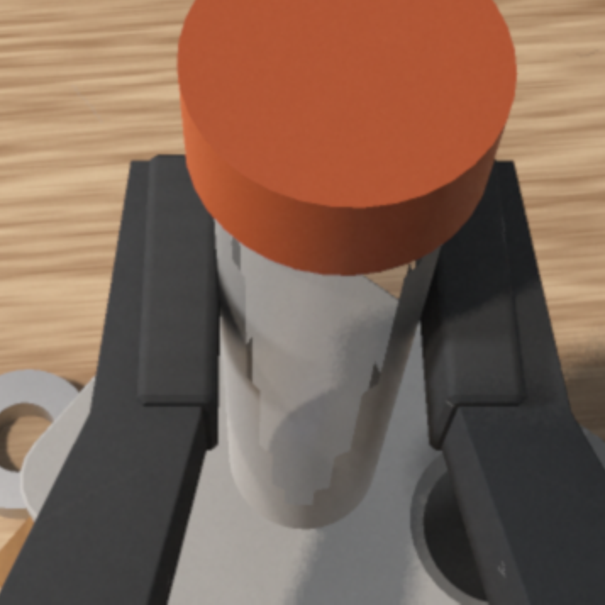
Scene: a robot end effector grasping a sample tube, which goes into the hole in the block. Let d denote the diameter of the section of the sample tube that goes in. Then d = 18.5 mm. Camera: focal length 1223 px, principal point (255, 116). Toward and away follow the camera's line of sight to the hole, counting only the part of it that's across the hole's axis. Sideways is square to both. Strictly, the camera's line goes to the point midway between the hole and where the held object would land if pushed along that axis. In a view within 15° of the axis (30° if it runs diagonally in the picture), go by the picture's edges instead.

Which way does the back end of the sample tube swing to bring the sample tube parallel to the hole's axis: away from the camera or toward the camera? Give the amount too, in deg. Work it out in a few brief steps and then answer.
If it were straight, the sample tube would be seen about 18° from end-on
It's seen about 17° from end-on
Its back end leans 18 - 17 = 1° toward the camera, so its tip points away from the camera
=> Away, 1°

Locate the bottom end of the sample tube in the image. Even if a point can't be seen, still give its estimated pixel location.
(302, 456)

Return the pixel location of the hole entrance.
(497, 524)

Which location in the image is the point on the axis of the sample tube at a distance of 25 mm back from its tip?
(310, 388)

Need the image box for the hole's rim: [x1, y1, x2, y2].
[425, 452, 570, 600]

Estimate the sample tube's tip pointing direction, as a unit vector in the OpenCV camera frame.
[0.00, 0.53, 0.85]

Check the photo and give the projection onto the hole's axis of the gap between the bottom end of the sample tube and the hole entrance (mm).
11.7 mm

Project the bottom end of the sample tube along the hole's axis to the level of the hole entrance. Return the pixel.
(298, 483)
